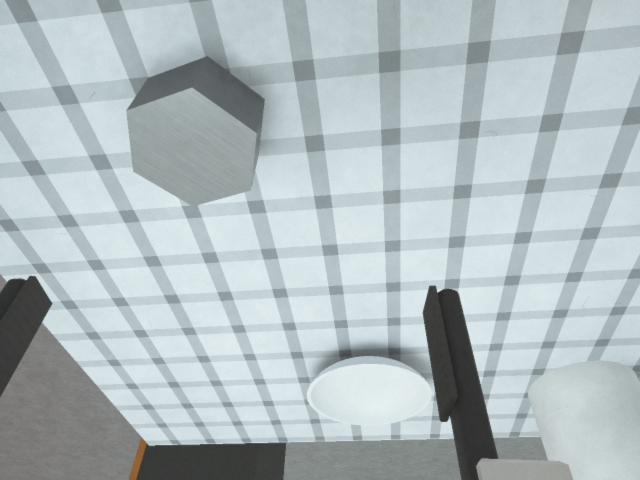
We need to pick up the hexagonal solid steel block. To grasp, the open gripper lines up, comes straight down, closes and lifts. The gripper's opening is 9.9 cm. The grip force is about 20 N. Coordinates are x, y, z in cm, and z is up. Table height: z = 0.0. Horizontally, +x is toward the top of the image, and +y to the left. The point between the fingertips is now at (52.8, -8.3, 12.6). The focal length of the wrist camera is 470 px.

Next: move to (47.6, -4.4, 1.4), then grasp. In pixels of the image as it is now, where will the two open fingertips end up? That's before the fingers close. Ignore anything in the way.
(107, 184) and (301, 188)

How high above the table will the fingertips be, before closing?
1.4 cm

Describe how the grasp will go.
A finger catches its edge, and pushes it aside.

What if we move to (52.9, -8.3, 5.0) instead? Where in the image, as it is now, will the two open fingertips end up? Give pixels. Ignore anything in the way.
(135, 131) and (398, 136)

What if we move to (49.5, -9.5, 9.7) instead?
(152, 287) and (433, 293)
